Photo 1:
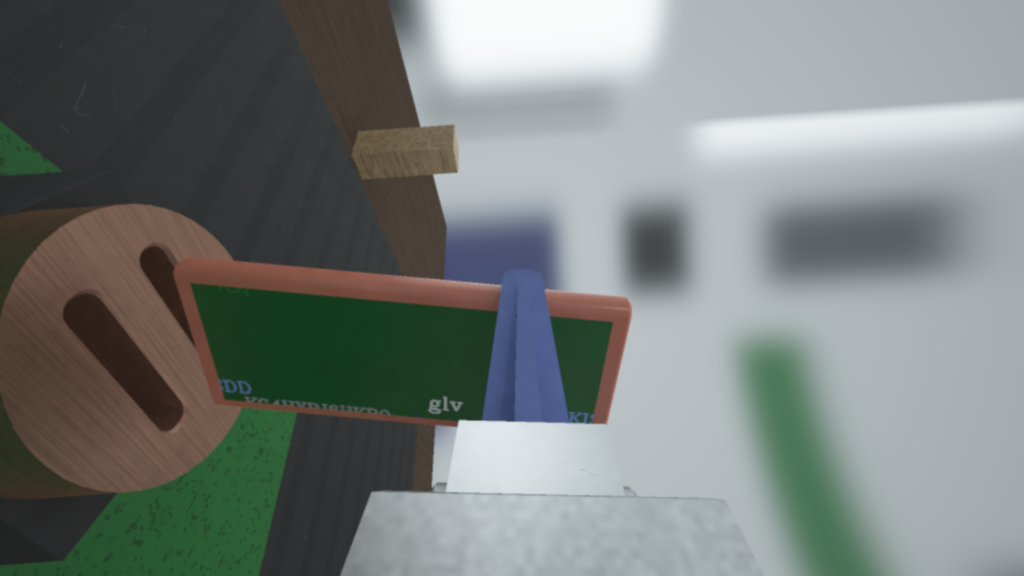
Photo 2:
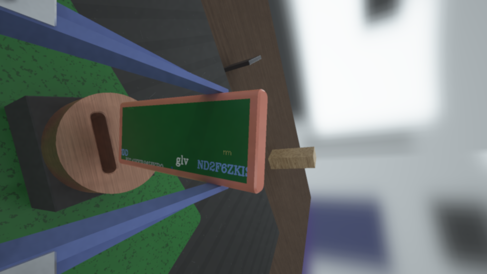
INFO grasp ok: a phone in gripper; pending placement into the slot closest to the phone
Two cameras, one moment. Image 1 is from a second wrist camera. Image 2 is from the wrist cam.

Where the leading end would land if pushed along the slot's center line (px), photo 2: (111,135)
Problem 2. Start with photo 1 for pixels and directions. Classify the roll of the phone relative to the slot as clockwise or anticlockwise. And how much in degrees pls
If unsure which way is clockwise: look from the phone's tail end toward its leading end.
9.0 degrees clockwise
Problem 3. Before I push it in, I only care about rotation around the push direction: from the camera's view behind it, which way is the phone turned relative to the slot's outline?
Clockwise
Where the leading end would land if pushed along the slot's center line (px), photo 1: (140,340)
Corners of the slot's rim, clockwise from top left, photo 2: (90,112), (105,112), (118,170), (104,174)
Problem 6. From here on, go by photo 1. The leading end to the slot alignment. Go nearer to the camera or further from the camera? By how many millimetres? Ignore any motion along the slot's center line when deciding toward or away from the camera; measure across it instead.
1.7 mm nearer
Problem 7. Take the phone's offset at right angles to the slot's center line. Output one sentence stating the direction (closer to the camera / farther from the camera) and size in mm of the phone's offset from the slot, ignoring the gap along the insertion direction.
The phone is 1.7 mm farther from the camera.
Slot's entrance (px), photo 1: (135,368)
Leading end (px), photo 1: (204,335)
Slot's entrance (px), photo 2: (104,143)
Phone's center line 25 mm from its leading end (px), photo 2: (142,134)
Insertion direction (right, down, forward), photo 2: [-0.89, 0.10, 0.45]
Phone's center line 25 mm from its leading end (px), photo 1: (284,342)
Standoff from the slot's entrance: 19.7 mm
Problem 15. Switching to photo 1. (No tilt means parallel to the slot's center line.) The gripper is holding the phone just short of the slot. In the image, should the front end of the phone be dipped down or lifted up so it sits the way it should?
down
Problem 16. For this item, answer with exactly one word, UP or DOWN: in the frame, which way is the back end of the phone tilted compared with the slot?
DOWN
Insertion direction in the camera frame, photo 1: [-1.00, 0.07, 0.00]
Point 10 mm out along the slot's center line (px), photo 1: (168,365)
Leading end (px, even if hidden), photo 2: (125,133)
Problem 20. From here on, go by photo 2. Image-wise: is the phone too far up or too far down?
Too far up
